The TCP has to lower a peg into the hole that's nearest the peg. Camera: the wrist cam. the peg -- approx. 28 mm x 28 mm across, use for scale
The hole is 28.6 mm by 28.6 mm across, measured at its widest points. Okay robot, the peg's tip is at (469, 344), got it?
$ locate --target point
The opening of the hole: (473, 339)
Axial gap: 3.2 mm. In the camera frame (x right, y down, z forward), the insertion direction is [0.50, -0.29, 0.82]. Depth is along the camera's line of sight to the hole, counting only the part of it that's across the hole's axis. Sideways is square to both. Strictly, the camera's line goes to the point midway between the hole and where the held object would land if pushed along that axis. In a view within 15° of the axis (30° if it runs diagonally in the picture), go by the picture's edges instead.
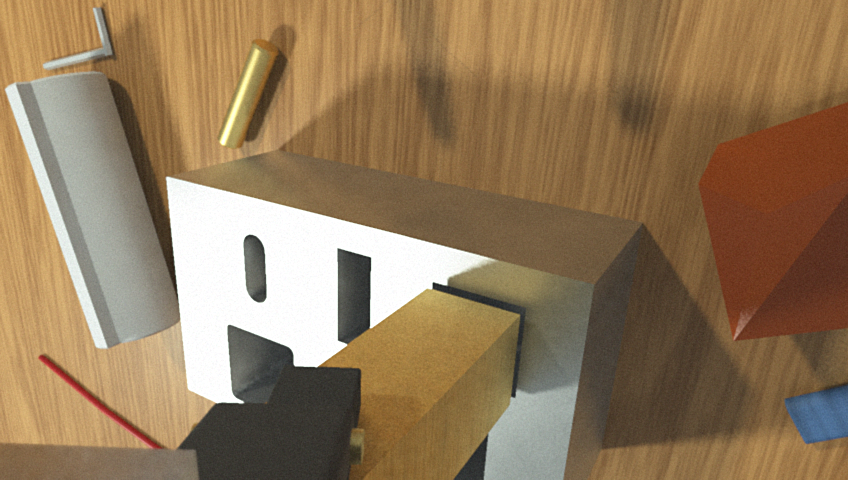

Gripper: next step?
It's lined up and straight, so slide it straight in.

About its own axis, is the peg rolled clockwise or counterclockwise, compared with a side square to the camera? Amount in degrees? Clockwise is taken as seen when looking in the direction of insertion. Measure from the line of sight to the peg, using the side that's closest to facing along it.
counterclockwise, 34 degrees

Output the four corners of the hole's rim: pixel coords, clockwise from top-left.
(432, 281), (526, 307), (515, 398), (427, 367)

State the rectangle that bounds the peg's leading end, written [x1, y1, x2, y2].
[426, 290, 518, 400]

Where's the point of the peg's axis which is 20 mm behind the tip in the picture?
(434, 378)

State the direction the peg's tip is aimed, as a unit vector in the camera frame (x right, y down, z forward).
[0.50, -0.29, 0.82]

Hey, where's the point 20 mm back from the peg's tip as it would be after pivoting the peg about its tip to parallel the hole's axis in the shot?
(434, 378)
